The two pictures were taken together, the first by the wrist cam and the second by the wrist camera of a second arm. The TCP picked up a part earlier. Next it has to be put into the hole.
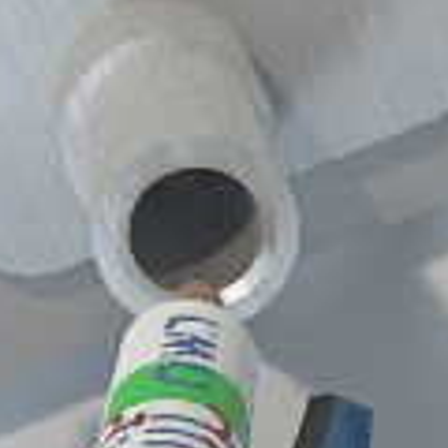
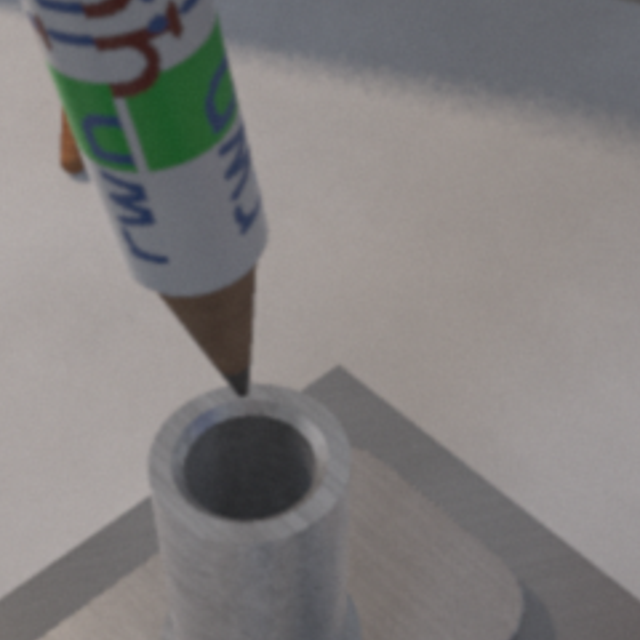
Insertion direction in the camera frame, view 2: [-0.03, 0.69, 0.73]
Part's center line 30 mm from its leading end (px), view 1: [182, 396]
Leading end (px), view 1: [203, 277]
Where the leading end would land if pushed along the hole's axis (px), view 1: [193, 240]
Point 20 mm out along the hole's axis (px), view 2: [241, 329]
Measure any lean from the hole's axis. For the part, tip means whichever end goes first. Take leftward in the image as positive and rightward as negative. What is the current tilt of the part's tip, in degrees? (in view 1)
-9°
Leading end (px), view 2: [242, 392]
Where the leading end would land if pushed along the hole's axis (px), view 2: [247, 463]
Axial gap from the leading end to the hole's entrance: 12 mm
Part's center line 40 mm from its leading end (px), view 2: [145, 78]
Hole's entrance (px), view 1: [197, 236]
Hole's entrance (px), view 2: [249, 458]
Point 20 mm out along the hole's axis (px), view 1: [215, 300]
